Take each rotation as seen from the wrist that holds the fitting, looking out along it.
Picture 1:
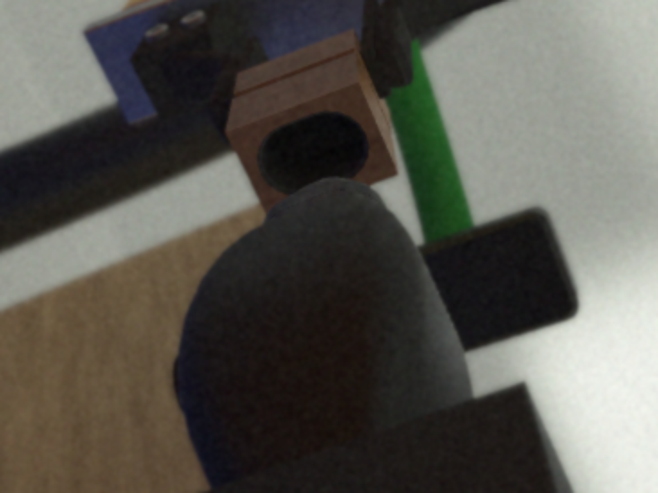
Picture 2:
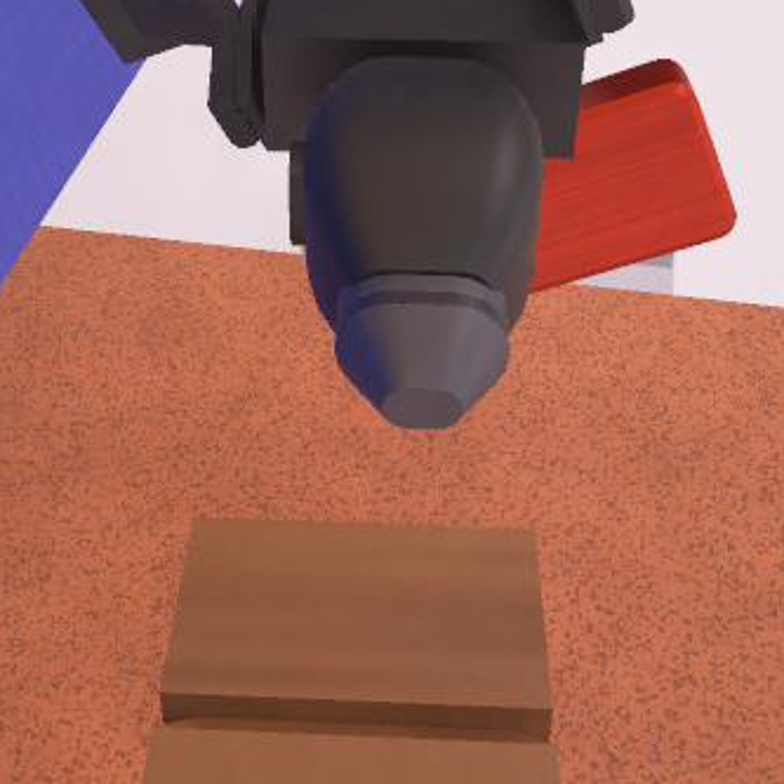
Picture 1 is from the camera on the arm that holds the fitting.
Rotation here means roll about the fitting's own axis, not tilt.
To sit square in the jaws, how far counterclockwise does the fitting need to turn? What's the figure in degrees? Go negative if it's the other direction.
-22
